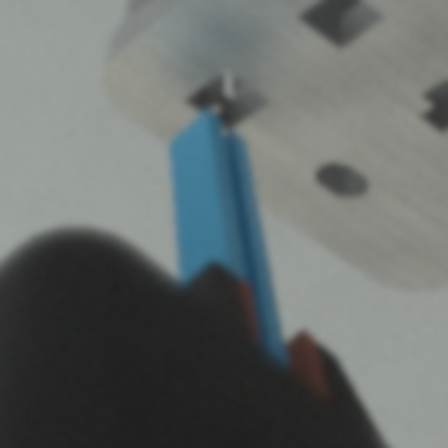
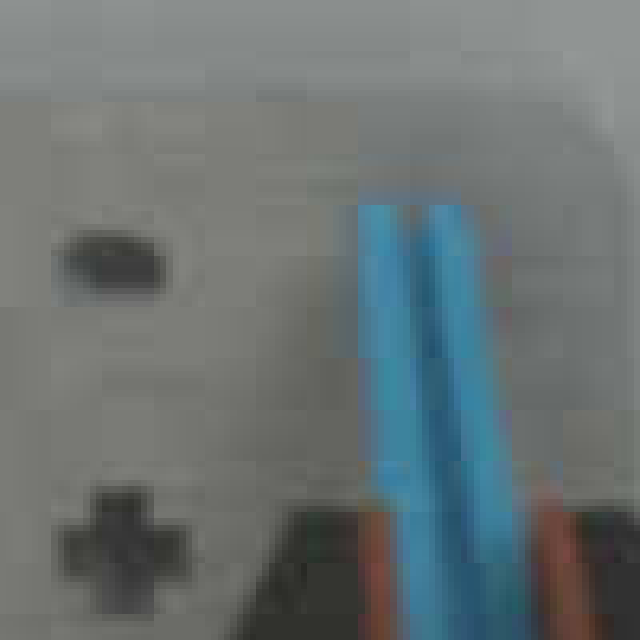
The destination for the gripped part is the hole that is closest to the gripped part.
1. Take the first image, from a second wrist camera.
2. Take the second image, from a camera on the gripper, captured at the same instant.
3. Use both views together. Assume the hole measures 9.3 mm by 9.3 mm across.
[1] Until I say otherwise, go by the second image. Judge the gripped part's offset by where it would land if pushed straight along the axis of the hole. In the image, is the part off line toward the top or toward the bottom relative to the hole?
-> Toward the top
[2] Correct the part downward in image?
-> Yes
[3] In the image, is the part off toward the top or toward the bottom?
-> Top
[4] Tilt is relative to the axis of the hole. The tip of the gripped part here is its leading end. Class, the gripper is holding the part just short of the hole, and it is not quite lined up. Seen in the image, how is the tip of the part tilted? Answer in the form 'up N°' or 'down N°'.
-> up 18°
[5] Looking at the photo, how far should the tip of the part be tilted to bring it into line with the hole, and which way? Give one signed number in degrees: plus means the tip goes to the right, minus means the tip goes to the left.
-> 7°
